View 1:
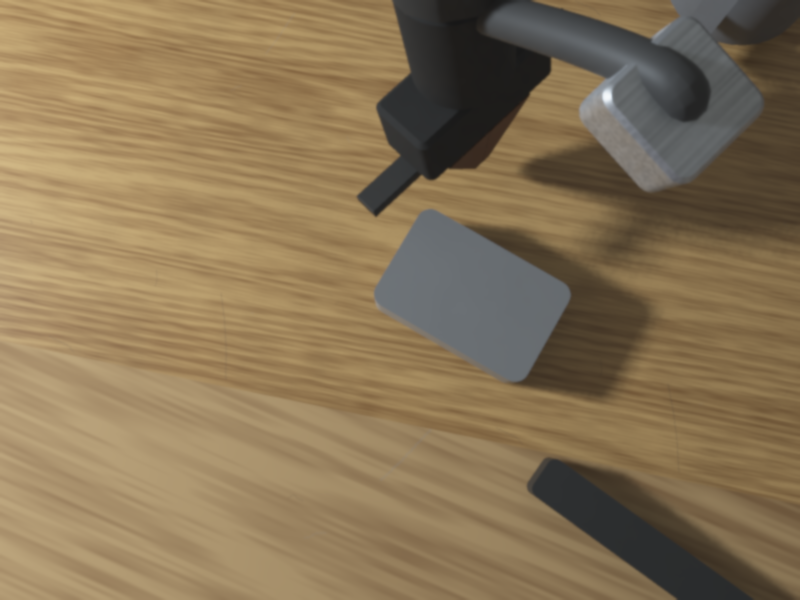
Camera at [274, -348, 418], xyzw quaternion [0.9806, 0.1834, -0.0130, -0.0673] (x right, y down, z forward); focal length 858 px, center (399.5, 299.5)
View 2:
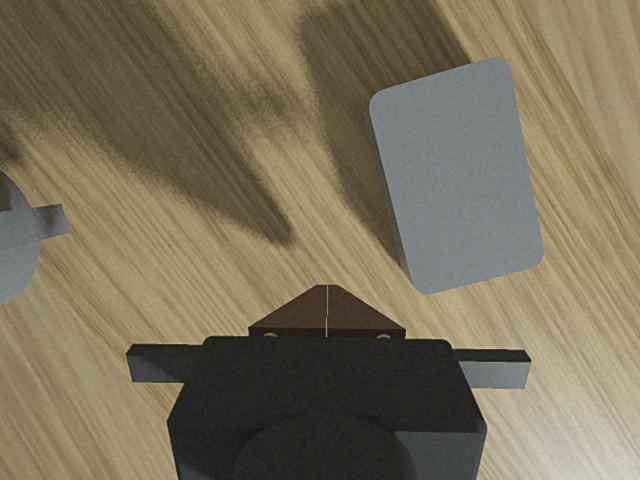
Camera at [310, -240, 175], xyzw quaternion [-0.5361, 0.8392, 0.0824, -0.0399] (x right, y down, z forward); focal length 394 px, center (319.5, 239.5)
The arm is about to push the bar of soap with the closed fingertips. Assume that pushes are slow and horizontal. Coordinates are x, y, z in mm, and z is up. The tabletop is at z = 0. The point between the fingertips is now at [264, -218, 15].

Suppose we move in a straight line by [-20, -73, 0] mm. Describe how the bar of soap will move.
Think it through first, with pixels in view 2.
The push goes from [327, 291] to [507, 262].
In view 2, it goes mostly right.
The center of mass is at [449, 181].
The push's line passes below the center of mass.
Pushing right, below the center of mass, turns it counterclockwise.
Answer: It slides, and turns counterclockwise by about 40° (seen from above).
